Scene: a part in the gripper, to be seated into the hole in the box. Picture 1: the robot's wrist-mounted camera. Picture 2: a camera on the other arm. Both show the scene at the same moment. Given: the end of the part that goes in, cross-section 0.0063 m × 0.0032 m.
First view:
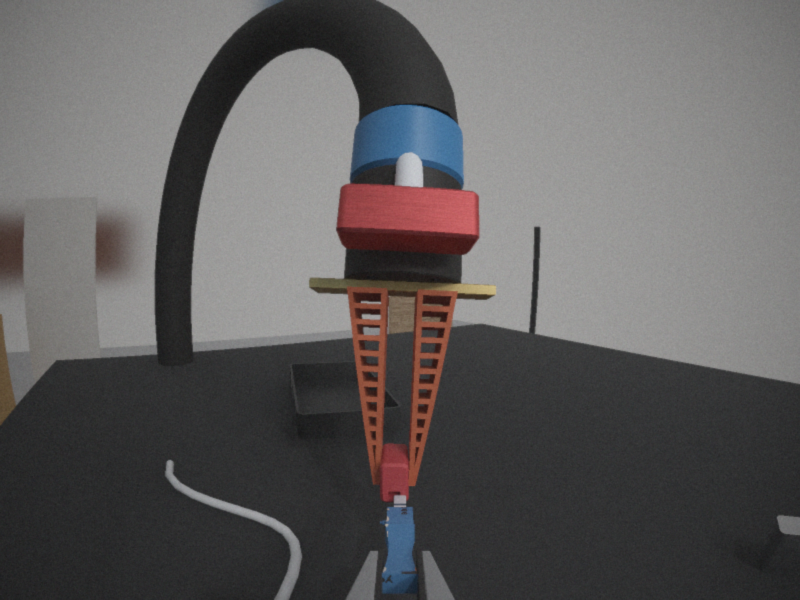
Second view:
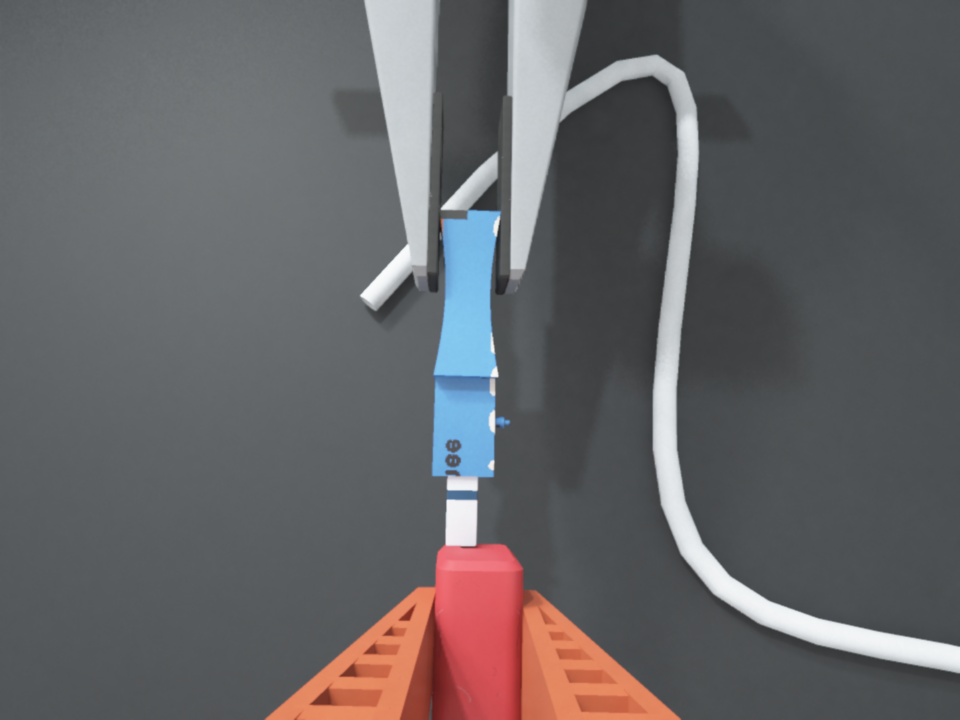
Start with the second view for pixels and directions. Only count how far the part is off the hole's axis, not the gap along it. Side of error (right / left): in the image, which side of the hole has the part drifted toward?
Left
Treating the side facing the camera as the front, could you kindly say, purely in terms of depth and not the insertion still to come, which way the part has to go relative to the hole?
Toward the front
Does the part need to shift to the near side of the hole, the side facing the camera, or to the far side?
near
